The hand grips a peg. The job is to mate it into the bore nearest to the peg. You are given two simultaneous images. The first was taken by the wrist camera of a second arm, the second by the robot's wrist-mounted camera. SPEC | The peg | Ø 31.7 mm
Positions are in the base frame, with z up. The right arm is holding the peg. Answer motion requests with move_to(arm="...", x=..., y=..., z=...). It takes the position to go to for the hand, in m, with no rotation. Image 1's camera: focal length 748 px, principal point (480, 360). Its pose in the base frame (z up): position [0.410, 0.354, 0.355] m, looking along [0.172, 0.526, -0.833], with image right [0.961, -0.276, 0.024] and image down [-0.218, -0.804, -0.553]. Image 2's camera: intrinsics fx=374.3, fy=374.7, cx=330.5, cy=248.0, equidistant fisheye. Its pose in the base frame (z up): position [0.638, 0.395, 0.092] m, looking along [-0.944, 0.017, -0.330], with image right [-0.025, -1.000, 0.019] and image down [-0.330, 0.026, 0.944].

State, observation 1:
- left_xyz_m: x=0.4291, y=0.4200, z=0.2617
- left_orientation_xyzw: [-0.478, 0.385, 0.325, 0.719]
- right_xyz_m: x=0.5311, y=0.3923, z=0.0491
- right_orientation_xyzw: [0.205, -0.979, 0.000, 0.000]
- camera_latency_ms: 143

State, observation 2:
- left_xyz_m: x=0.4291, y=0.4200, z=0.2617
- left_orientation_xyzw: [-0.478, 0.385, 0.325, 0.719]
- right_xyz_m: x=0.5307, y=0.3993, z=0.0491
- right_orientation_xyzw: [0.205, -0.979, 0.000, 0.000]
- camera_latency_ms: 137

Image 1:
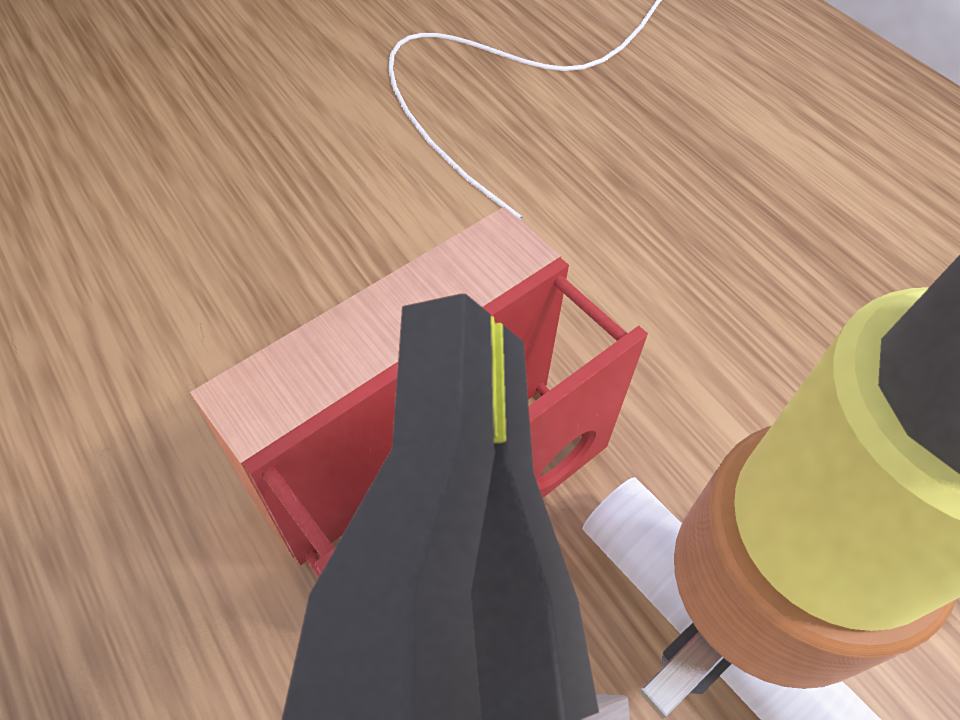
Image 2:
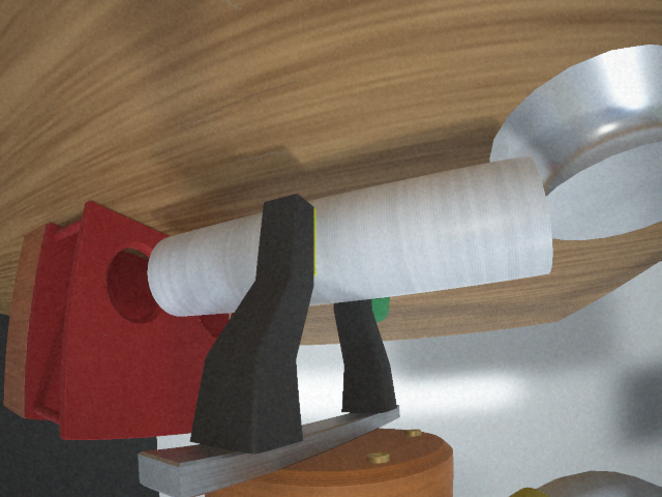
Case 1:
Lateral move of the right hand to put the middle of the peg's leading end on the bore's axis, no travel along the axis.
move_to(arm="right", x=0.5306, y=0.3993, z=0.0490)
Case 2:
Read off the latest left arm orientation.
[-0.478, 0.385, 0.325, 0.719]
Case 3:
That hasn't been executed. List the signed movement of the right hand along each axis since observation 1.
x=-0.0004, y=0.0070, z=0.0000
